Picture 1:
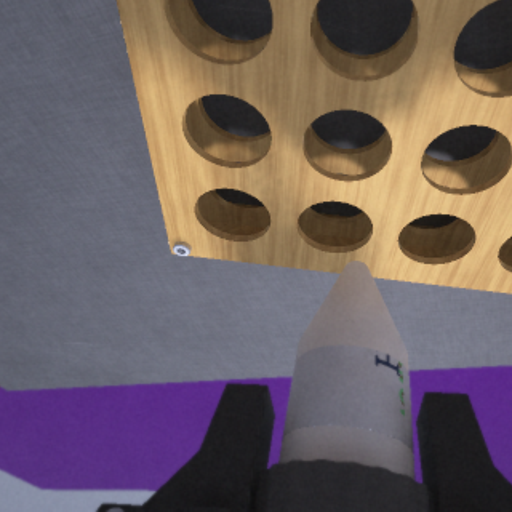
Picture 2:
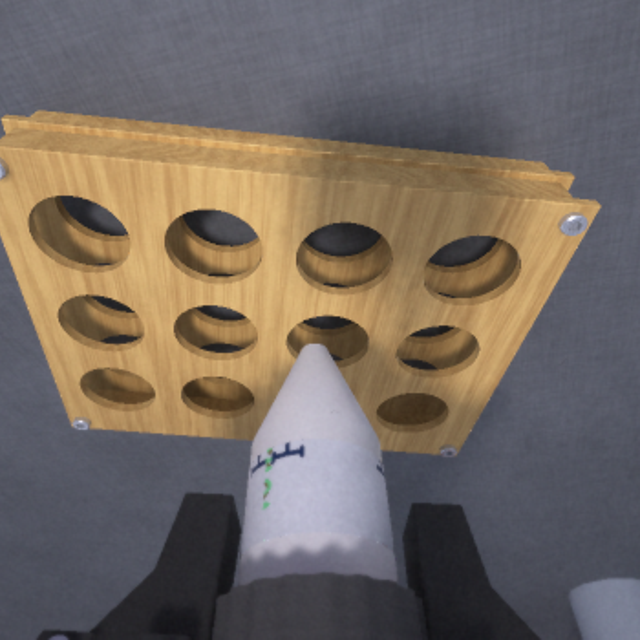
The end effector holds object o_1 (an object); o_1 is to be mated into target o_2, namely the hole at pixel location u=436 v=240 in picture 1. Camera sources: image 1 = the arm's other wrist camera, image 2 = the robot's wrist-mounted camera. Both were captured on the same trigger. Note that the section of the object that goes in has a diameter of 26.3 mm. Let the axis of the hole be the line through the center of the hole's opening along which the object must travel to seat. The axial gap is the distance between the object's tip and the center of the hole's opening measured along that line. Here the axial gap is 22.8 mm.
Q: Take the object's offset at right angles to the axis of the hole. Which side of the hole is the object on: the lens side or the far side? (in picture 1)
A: the lens side

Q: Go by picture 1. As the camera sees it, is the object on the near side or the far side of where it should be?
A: the near side

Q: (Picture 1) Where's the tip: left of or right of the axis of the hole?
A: left

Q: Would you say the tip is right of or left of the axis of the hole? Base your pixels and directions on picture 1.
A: left

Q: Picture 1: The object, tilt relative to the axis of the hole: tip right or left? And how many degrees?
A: right, 2°
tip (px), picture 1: [356, 268]
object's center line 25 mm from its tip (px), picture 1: [351, 358]
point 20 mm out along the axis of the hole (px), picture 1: [446, 292]
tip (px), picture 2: [314, 351]
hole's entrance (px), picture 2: [213, 248]
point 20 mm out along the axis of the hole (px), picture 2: [196, 303]
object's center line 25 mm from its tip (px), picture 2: [316, 455]
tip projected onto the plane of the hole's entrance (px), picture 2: [315, 285]
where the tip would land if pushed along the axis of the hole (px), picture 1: [358, 209]

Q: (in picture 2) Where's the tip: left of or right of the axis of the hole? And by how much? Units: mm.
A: right, 30.1 mm

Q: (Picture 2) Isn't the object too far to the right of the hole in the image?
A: Yes
